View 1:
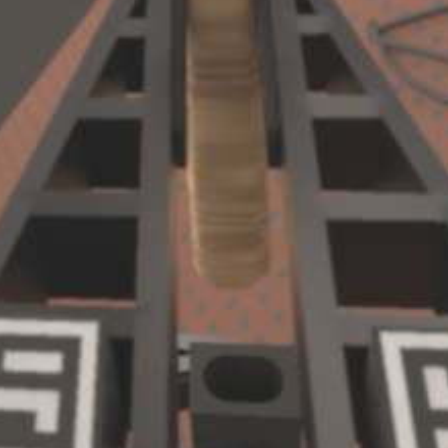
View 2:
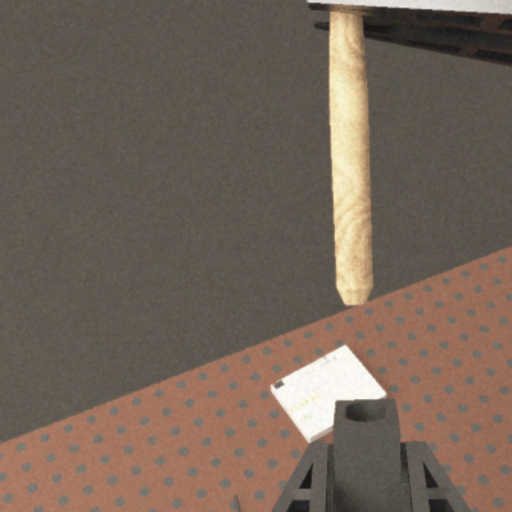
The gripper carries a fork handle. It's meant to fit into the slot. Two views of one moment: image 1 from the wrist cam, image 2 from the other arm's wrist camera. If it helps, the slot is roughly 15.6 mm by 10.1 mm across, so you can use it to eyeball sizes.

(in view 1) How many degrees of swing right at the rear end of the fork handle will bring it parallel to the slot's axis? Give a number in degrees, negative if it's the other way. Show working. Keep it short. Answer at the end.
Leading end at (233, 277)
50 mm back along its center line: (223, 70)
If it were straight, that would be at (223, 70)
The difference has a component of 0.2 px right
At about 6.31 px/mm, that's 0.2 / 6.31 = 0.0 mm
Its rear end leans asin(0.0 / 50) = 0° that way
Answer: 0
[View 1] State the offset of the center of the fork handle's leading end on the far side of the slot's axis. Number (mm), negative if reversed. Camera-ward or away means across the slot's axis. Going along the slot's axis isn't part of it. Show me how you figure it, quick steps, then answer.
View 1: leading end at (233, 277), slot at (243, 378)
View 2: leading end at (355, 302), slot at (365, 411)
Let g be the gap along the axis, d the offset away from view 1's camera, and s the offset to the right in view 1
s ≈ -1.0 mm
In view 1 it looks 16.7 mm out along the axis: 0.57 g + 0.82 d = 16.7
In view 2 it looks 25.7 mm out along the axis: 0.95 g + 0.31 s = 25.7
Solving: g = 27.4 mm, d = 1.3 mm
Answer: 1.3
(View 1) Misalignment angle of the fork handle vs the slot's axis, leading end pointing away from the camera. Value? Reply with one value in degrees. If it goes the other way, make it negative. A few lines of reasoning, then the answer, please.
Leading end at (233, 277)
50 mm back along its center line: (223, 70)
If it were straight, that would be at (223, 70)
The difference has a component of 0.4 px towards the camera
At about 4.16 px/mm, that's 0.4 / 4.16 = 0.1 mm
Its rear end leans asin(0.1 / 50) = 0° that way
Answer: 0
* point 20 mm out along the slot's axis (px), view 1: (240, 311)
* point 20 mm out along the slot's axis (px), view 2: (362, 331)
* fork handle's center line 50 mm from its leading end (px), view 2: (348, 72)
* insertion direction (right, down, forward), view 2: [0.07, 0.96, 0.25]
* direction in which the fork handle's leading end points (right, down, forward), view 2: [0.07, 0.96, 0.25]
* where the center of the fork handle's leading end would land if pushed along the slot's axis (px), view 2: (359, 413)
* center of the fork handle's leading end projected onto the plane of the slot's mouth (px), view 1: (237, 371)
